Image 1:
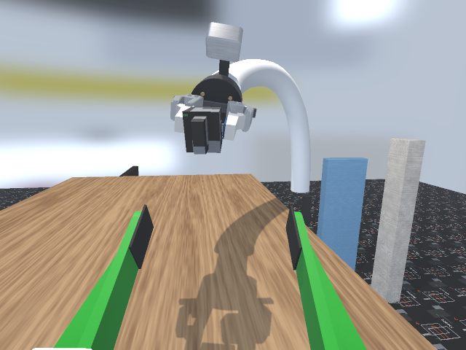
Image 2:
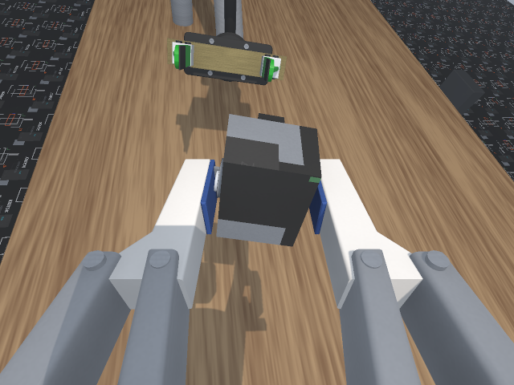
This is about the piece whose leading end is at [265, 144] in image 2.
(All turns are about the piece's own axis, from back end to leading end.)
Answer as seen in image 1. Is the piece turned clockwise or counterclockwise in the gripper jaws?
counterclockwise
